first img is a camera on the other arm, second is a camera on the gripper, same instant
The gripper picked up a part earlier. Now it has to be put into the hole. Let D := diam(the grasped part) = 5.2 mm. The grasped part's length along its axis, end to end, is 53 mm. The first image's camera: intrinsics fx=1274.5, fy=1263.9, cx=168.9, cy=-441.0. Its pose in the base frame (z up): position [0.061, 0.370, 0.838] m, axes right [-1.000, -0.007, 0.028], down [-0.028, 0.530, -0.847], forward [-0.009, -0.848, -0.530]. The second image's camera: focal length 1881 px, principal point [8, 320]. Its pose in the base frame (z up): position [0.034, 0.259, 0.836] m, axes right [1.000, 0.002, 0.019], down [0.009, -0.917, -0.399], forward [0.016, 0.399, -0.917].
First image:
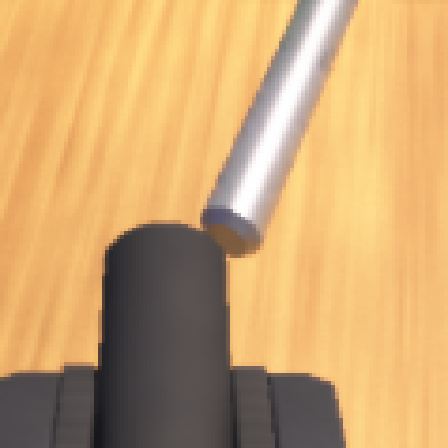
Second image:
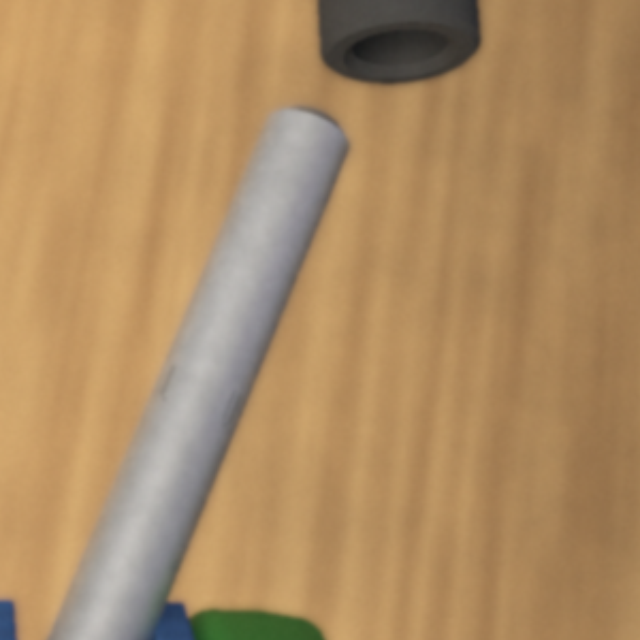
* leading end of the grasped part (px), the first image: [226, 240]
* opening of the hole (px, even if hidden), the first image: [165, 258]
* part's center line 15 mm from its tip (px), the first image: [287, 97]
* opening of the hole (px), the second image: [400, 54]
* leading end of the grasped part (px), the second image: [313, 121]
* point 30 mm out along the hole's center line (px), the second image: [433, 567]
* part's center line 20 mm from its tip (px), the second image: [188, 423]
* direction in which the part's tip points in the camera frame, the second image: [0.39, -0.87, 0.29]
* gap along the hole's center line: 3.3 mm
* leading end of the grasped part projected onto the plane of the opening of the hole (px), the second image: [310, 70]
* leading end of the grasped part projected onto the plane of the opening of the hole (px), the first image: [227, 280]
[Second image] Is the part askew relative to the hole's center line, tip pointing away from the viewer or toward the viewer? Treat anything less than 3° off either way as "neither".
away
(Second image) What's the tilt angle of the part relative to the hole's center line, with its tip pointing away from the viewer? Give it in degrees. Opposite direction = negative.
6
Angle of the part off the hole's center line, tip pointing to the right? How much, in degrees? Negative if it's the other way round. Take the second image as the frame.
22
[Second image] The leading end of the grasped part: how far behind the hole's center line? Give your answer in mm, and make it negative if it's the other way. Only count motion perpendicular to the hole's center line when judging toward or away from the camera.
1.2
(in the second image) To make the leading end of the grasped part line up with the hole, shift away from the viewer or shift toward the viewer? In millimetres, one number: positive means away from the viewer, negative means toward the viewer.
-1.2
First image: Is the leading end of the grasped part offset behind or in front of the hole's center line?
behind
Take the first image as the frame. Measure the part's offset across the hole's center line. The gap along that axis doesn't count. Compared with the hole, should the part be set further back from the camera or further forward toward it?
Further forward
